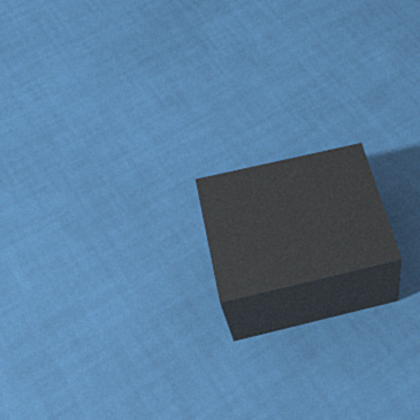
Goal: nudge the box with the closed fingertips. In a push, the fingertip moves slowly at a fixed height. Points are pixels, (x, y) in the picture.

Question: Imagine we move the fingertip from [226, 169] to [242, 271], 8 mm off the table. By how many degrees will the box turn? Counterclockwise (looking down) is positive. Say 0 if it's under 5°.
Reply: 39

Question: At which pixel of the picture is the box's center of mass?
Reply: [298, 240]

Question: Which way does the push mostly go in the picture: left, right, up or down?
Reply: down
